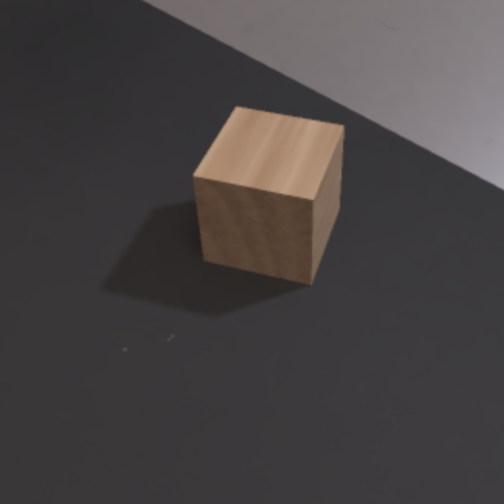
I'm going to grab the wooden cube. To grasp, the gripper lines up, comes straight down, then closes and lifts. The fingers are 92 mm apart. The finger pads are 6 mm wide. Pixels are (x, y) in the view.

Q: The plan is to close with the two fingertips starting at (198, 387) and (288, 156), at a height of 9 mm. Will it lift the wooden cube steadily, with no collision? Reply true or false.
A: true
